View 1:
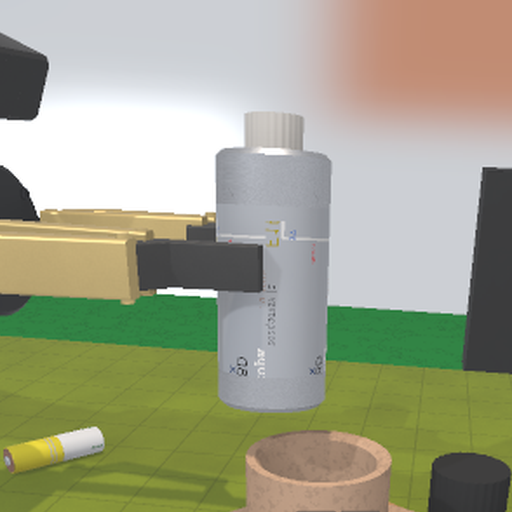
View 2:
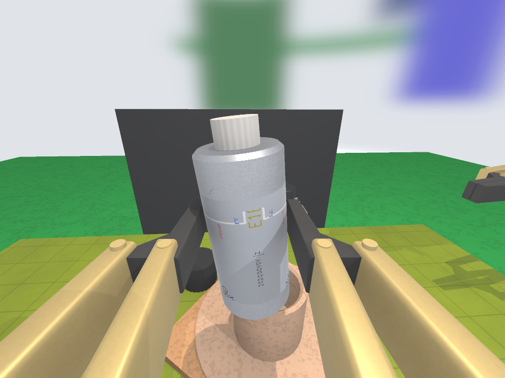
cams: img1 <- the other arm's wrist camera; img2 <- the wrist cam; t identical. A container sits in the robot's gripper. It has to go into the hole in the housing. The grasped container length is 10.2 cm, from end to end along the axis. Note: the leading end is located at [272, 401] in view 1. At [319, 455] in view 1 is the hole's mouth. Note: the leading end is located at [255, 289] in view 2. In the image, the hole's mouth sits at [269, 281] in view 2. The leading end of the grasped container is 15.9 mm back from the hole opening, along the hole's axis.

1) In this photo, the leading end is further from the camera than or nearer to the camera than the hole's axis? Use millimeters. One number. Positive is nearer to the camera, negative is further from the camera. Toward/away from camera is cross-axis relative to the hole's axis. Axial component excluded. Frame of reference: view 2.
22.8
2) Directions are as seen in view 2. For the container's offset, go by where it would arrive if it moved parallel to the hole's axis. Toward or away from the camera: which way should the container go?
Away from the camera
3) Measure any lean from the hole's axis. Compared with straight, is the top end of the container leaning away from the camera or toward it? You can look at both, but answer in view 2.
Toward
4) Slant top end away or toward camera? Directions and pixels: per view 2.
away
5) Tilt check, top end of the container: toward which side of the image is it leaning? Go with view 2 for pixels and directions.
Left
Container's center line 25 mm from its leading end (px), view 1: [272, 337]
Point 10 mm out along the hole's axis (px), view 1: [319, 431]
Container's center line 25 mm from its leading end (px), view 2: [251, 258]
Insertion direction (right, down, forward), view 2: [0.00, 0.92, 0.38]
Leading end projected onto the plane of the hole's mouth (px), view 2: [255, 308]
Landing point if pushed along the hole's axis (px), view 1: [272, 439]
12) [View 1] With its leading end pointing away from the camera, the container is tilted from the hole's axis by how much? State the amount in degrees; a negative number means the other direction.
-6.0
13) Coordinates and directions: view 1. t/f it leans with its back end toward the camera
false
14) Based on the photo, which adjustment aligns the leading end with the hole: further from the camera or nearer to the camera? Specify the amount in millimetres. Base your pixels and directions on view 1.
Nearer, 16.3 mm
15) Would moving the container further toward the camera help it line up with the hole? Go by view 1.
Yes
